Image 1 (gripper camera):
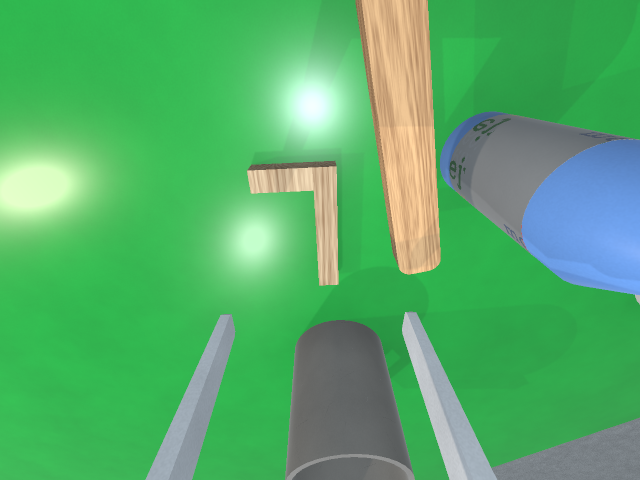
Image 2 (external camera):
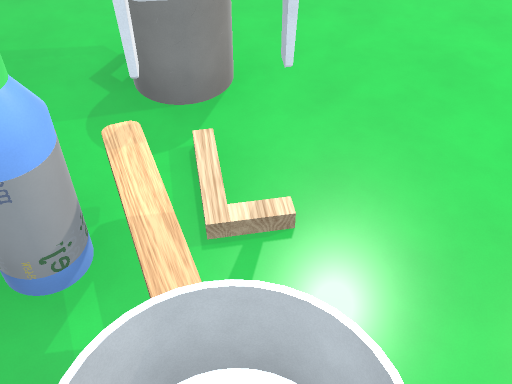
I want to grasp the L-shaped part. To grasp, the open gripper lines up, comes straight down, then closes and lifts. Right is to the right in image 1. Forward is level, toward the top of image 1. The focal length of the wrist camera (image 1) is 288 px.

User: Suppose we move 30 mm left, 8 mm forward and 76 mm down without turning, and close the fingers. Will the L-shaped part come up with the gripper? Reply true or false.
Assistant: false

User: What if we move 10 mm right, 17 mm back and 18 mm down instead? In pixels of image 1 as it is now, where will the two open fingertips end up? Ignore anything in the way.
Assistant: (263, 320) and (407, 318)

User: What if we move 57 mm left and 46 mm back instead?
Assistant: (141, 384) and (287, 382)

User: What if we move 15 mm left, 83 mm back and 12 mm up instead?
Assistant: (224, 443) and (363, 440)

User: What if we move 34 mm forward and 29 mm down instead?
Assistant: (237, 229) and (398, 228)
